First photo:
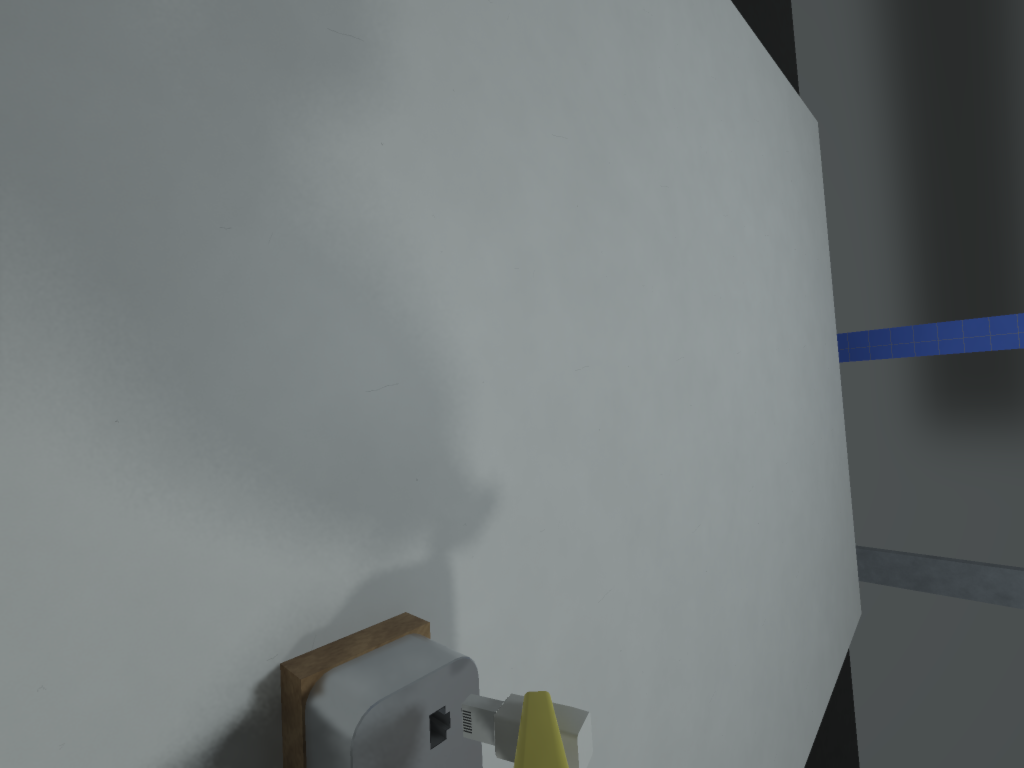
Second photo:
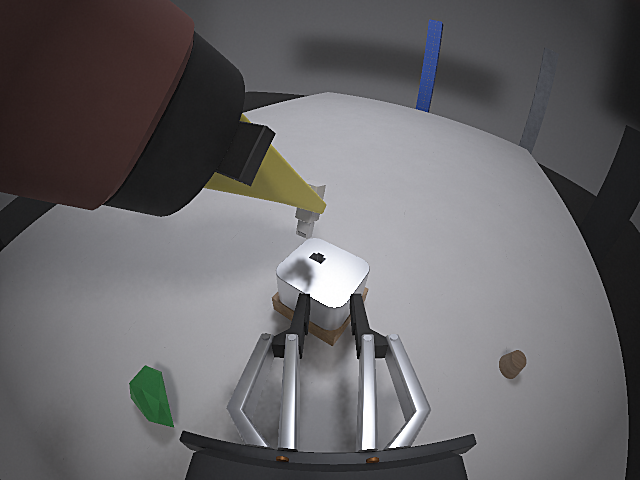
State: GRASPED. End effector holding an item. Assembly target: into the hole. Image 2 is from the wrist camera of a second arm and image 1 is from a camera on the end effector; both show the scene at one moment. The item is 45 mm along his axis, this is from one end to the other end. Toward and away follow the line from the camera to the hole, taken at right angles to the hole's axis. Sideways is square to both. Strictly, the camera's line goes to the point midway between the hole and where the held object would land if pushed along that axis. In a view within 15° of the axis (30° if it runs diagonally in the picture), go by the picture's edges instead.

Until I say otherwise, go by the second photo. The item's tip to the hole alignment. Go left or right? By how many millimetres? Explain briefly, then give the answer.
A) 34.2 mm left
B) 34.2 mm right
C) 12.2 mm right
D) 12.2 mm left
Tip at (303, 235), hole at (317, 258)
Gap along the axis ≈ 19.9 mm
Pushed straight in, it lands at (303, 252)
Its miss has a component of 14.0 px left
Scale that way ≈ 1.15 px/mm
Offset = 14.0 / 1.15 = 12.2 mm
So: C

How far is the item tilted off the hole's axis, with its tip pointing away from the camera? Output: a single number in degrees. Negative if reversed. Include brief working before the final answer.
Tip at (303, 235)
30 mm back along its center line: (310, 201)
If it were straight, that would be at (303, 205)
The difference has a component of 5.4 px farther from the camera
At about 0.72 px/mm, that's 5.4 / 0.72 = 7.5 mm
Its rear end leans asin(7.5 / 30) = 14° that way, so its tip points closer to the camera
So: -14

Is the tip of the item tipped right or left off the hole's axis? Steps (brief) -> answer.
Tip at (303, 235)
30 mm back along its center line: (310, 201)
If it were straight, that would be at (303, 205)
The difference has a component of 6.1 px right
At about 1.31 px/mm, that's 6.1 / 1.31 = 4.7 mm
Its rear end leans asin(4.7 / 30) = 9° that way, so its tip points left
So: left

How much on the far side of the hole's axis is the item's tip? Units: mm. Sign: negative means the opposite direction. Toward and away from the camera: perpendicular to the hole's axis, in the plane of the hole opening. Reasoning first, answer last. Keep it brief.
The second photo: tip at (303, 235), hole at (317, 258)
The first photo: tip at (466, 714), hole at (438, 727)
Let g be the gap along the axis, d the offset away from the second photo's camera, and s the offset to the right in the second photo
s ≈ -12.2 mm
In the second photo it looks 17.8 mm out along the axis: 0.7 g + 0.71 d + 0.03 s = 17.8
In the first photo it looks -7.9 mm across the axis (down is positive): -0.99 d + 0.17 s = -7.9
Solving: g = 20.0 mm, d = 5.9 mm
So: 5.9
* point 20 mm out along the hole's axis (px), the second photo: (318, 240)
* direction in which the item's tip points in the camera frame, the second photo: [-0.20, 0.88, 0.44]
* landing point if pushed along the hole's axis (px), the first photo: (432, 694)

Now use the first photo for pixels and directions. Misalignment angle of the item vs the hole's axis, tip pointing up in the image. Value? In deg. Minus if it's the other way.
-12

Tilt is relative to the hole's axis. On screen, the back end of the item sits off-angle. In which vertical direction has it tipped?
Up
